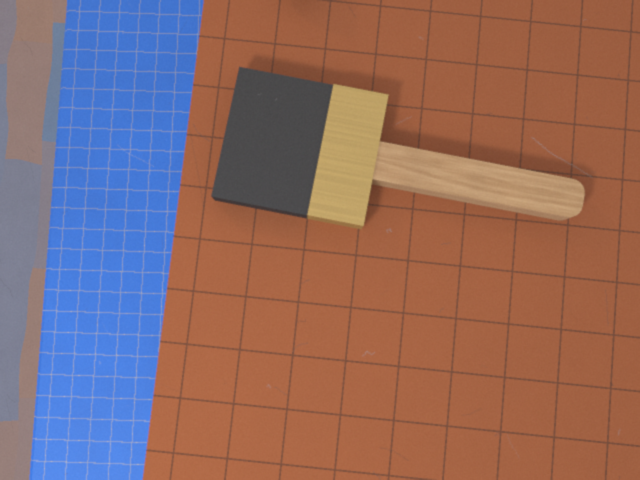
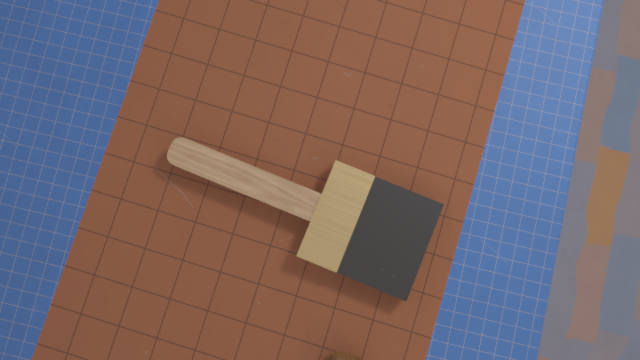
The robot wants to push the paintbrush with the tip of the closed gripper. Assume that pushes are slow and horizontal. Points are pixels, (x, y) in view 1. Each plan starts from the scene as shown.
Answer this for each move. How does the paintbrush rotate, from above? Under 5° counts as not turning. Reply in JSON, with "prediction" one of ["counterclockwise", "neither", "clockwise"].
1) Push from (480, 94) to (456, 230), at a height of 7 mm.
{"prediction": "clockwise"}
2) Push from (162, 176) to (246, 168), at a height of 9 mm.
{"prediction": "neither"}
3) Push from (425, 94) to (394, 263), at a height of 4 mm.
{"prediction": "clockwise"}
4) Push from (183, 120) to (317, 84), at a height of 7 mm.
{"prediction": "clockwise"}
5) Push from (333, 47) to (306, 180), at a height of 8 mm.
{"prediction": "counterclockwise"}
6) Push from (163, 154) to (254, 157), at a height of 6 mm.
{"prediction": "neither"}
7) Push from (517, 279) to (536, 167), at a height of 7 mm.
{"prediction": "counterclockwise"}
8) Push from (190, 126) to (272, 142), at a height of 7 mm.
{"prediction": "neither"}
